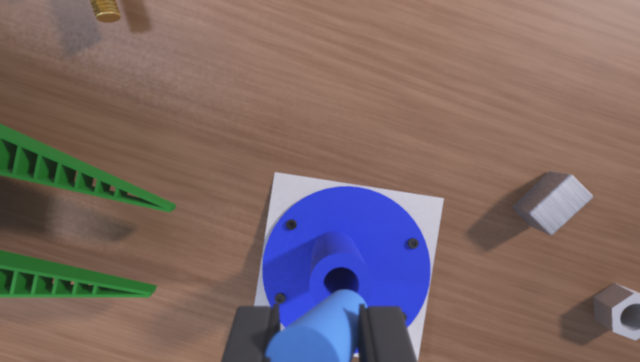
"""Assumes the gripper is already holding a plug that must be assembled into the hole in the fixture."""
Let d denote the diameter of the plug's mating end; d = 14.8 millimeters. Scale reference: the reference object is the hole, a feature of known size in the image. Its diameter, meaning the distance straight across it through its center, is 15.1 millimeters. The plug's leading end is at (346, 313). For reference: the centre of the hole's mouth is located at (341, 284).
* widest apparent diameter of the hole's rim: 36 px
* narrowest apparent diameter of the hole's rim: 36 px
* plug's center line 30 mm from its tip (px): (315, 351)
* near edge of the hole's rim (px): (337, 267)
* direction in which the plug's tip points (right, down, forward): [0.30, 0.10, 0.95]
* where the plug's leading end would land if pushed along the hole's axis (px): (338, 275)
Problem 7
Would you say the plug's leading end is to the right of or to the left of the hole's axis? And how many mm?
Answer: 0 mm
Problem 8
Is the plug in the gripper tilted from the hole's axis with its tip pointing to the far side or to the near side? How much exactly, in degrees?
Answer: far side, 10°
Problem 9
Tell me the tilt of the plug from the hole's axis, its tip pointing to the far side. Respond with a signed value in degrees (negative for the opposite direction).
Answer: +10
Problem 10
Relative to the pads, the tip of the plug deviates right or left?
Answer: right
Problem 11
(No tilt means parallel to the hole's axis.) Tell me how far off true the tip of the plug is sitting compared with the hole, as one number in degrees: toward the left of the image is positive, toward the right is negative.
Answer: -16°
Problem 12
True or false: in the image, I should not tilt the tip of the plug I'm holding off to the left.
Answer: False
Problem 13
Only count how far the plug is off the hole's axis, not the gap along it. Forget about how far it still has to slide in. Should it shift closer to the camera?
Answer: No
